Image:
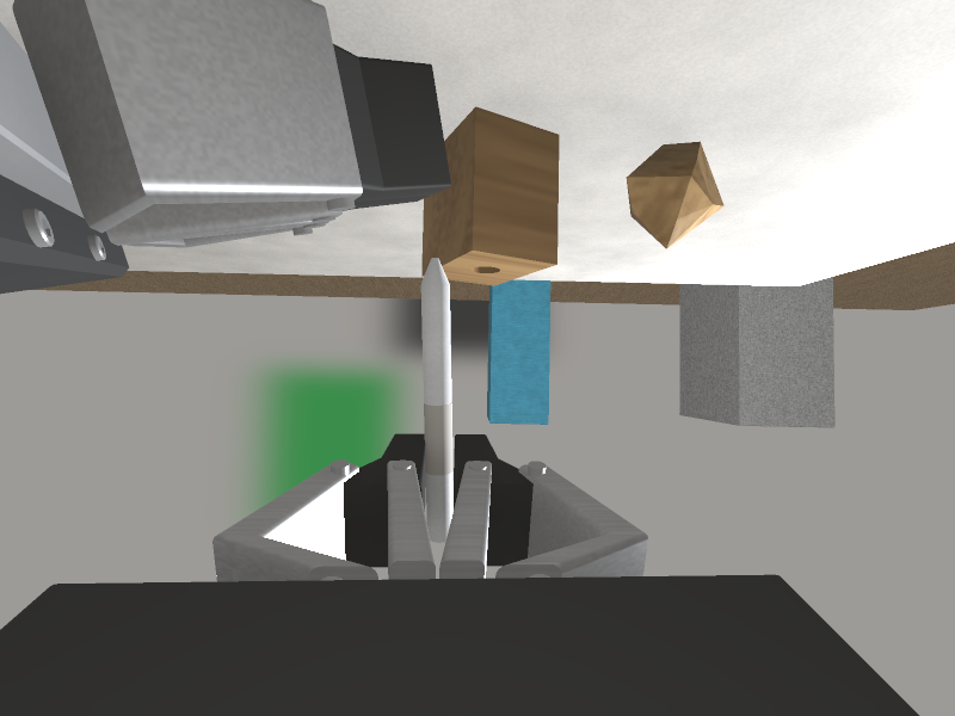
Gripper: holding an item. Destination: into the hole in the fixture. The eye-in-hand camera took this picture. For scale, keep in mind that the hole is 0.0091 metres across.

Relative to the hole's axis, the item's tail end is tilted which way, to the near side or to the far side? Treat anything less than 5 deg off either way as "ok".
Far side

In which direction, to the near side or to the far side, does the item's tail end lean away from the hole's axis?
Far side

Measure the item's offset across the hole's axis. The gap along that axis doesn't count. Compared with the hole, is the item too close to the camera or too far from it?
Too close

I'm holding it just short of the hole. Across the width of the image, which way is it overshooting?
To the left.

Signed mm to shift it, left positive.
-15.3 mm

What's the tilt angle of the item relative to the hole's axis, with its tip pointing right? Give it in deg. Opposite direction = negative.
-2

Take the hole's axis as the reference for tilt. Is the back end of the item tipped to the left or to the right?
right

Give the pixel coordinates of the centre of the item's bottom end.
(434, 258)

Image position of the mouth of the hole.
(486, 270)

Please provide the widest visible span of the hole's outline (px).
29

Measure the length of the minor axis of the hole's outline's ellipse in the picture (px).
7

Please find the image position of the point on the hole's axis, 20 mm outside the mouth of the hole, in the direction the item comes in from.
(484, 333)

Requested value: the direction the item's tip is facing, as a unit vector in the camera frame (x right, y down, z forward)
[-0.01, -0.99, -0.13]

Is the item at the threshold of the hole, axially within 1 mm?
Yes

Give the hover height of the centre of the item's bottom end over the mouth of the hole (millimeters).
0.3

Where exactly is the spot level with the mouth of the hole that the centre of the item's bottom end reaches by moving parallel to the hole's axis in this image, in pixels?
(434, 257)

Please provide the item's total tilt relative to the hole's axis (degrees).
10
